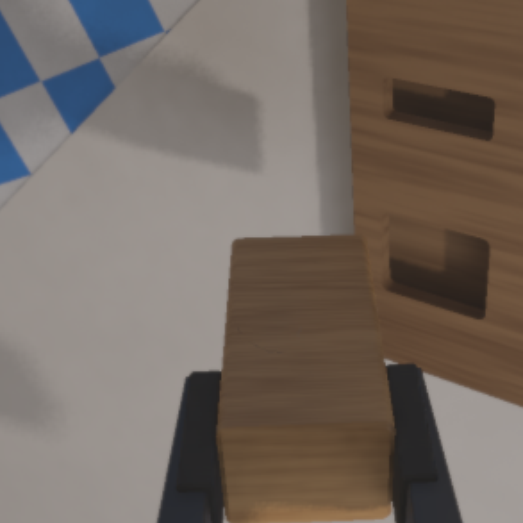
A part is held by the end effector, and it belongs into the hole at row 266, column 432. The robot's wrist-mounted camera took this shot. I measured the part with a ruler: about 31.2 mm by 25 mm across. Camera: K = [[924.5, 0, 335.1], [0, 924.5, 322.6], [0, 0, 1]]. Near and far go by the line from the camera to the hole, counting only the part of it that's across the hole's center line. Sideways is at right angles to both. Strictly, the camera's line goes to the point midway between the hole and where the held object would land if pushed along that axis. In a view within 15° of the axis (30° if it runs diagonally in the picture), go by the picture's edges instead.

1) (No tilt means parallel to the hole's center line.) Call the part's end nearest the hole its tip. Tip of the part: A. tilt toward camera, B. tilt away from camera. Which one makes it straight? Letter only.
A

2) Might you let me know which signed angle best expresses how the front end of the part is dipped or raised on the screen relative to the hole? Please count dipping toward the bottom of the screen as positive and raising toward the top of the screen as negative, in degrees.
-26.4°

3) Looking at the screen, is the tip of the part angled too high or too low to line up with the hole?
Too high

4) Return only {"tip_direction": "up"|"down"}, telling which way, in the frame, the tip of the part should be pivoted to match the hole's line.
{"tip_direction": "down"}

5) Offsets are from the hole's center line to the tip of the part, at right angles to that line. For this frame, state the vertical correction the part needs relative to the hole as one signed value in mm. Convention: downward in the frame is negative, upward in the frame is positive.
-21.0 mm

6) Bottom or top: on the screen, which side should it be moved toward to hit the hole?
bottom

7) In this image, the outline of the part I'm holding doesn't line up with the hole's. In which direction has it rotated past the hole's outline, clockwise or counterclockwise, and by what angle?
Clockwise, 1.8°.

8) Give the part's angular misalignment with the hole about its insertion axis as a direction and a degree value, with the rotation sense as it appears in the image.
clockwise 1.8 deg
